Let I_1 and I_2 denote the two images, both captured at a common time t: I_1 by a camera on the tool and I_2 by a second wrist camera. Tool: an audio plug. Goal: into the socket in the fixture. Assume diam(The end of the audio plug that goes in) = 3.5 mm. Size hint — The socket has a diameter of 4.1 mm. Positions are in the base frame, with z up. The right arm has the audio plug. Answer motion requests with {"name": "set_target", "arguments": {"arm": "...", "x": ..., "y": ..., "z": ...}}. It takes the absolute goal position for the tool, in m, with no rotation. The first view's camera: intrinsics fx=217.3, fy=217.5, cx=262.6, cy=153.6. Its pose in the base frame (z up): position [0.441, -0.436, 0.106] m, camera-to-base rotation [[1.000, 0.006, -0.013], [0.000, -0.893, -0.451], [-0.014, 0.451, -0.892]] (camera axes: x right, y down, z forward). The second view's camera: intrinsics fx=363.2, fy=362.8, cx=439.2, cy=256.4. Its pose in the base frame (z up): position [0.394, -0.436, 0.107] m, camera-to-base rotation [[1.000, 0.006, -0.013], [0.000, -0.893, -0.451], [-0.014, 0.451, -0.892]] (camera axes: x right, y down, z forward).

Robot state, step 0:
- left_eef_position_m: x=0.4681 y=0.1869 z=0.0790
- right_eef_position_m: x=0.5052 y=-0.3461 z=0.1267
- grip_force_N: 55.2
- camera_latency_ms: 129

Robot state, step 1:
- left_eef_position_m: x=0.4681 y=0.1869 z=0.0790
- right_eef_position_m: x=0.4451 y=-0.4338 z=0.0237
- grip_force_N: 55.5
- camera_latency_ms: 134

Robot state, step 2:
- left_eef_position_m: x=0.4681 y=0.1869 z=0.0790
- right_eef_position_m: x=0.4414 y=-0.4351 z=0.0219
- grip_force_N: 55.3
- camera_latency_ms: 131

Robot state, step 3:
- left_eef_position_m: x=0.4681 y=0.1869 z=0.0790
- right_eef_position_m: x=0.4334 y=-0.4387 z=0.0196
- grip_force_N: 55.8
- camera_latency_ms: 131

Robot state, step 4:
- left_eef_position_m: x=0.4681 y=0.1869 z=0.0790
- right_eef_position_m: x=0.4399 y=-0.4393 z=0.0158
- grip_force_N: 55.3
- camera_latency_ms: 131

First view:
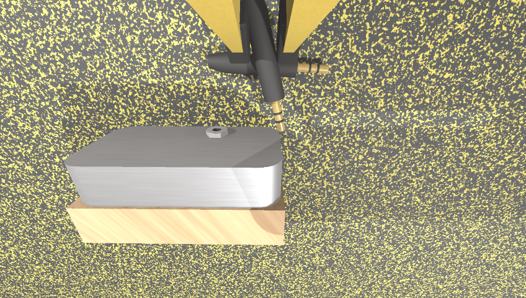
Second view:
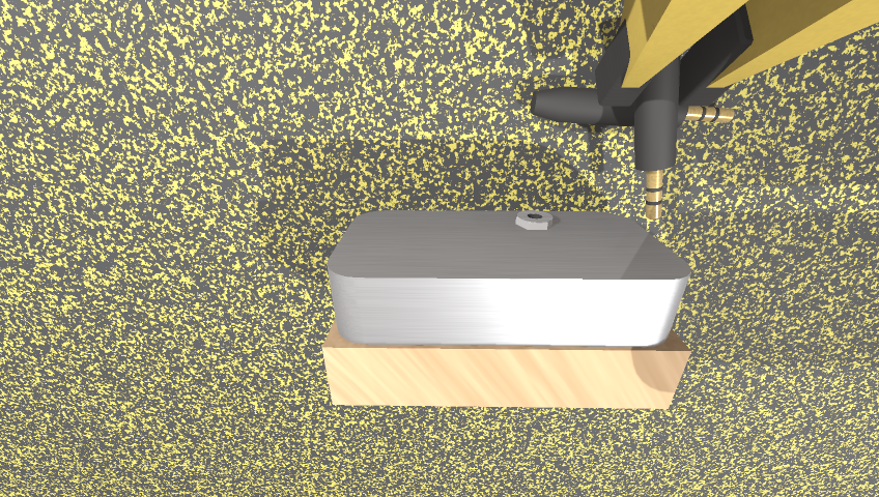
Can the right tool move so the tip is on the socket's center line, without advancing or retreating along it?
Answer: {"name": "set_target", "arguments": {"arm": "right", "x": 0.4104, "y": -0.4393, "z": 0.0106}}
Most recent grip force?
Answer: 55.3 N
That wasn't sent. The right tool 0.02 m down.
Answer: {"name": "set_target", "arguments": {"arm": "right", "x": 0.4399, "y": -0.4393, "z": -0.0042}}
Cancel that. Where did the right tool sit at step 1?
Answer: x=0.4451 y=-0.4338 z=0.0237
